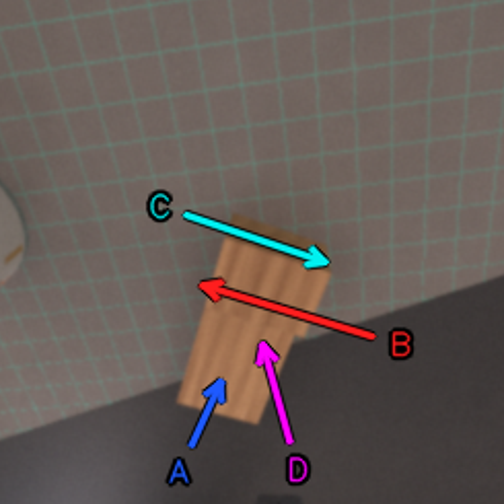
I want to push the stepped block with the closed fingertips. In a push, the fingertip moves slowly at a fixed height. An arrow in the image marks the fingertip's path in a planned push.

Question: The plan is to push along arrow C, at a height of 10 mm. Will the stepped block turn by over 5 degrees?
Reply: Yes
